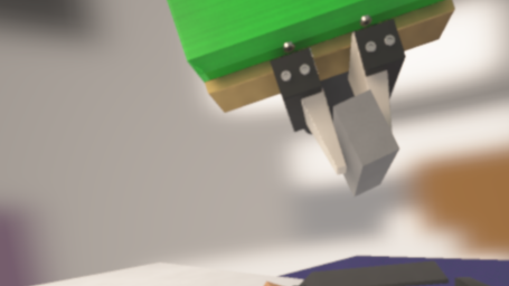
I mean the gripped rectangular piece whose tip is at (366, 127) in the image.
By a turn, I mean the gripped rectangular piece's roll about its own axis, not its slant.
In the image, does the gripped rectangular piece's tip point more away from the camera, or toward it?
toward

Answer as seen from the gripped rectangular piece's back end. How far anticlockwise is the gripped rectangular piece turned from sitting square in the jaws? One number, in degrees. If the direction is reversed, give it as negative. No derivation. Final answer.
-7
